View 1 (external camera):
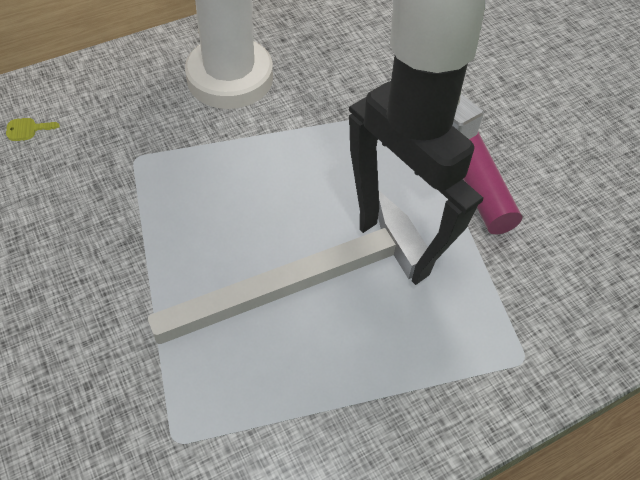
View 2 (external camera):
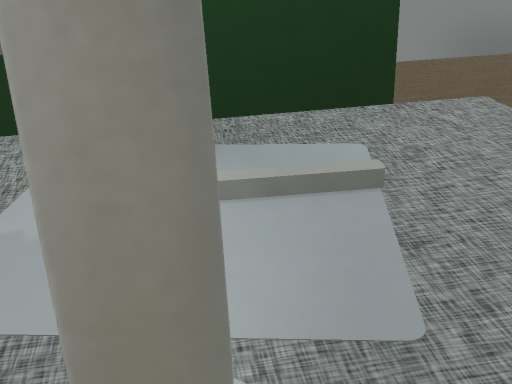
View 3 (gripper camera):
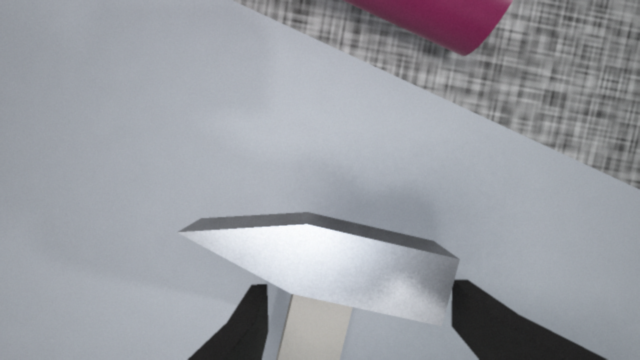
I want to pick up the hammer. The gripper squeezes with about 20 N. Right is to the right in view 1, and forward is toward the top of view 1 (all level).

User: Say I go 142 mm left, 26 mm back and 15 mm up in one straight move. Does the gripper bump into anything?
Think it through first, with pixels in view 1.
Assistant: Path of the gripper's tip: (393, 251) to (225, 265)
Height above the table: 12 mm to 27 mm
Nothing is in the way.
Answer: No.
